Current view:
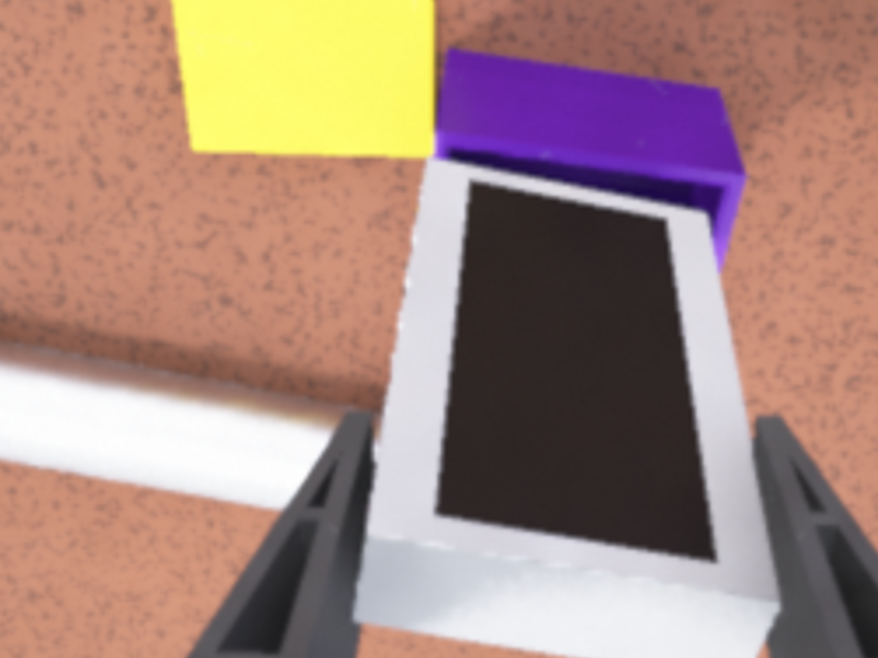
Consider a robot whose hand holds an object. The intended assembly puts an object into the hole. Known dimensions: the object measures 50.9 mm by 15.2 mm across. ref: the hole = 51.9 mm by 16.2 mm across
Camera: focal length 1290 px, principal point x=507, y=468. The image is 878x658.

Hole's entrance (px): x=581, y=209
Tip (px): x=558, y=222
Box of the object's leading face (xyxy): [414, 157, 706, 284]
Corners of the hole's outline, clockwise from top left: x=450, y=149, x=726, y=189, x=705, y=265, x=440, y=228
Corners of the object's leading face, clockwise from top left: x=427, y=157, x=706, y=212, x=682, y=284, x=414, y=232
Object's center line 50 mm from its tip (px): x=560, y=382
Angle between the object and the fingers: 6°
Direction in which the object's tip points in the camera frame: [0.02, -0.63, 0.77]
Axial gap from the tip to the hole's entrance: 11 mm
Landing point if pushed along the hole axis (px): x=557, y=196
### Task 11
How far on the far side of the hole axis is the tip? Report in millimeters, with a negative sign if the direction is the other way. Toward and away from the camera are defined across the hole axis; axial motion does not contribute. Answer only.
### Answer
-3
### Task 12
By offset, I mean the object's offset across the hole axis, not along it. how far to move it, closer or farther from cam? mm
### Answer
farther, 3 mm
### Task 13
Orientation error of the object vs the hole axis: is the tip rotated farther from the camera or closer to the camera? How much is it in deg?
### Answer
Closer, 2°
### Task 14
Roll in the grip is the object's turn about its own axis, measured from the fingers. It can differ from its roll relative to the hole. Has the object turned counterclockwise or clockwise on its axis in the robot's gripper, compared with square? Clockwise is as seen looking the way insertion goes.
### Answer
Clockwise
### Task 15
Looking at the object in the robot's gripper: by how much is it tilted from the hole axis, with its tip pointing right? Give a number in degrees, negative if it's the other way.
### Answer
+1
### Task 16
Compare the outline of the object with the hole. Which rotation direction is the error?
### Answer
Clockwise
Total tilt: 2°
